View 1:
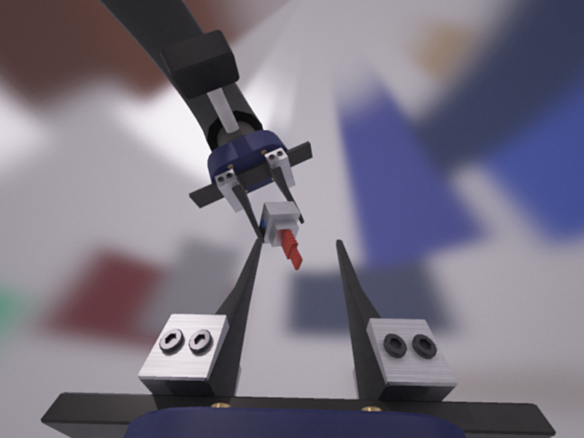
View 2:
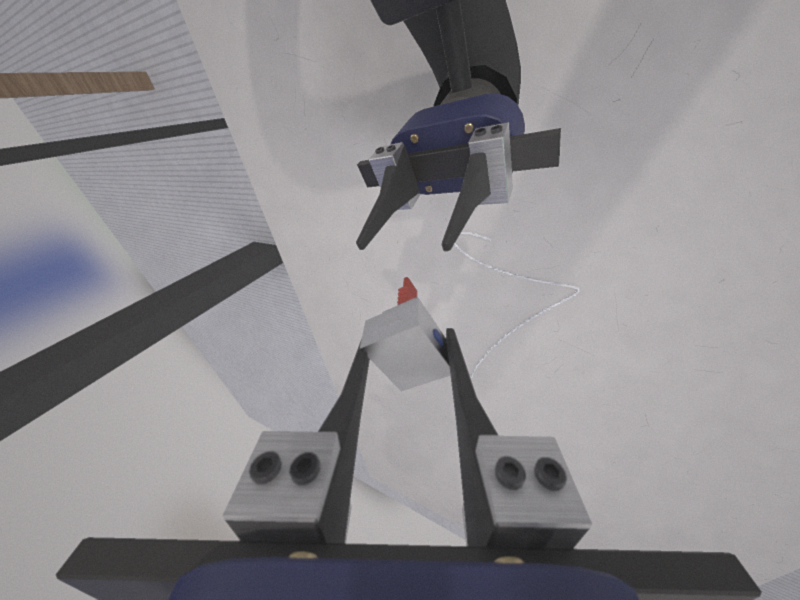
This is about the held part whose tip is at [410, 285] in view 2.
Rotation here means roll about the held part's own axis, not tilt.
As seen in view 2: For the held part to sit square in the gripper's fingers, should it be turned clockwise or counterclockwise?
Clockwise
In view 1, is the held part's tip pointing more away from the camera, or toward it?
Toward
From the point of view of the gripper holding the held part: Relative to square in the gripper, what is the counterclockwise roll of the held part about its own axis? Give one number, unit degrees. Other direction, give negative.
30
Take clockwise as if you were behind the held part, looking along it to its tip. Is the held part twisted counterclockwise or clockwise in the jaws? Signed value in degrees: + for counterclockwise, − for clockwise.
30
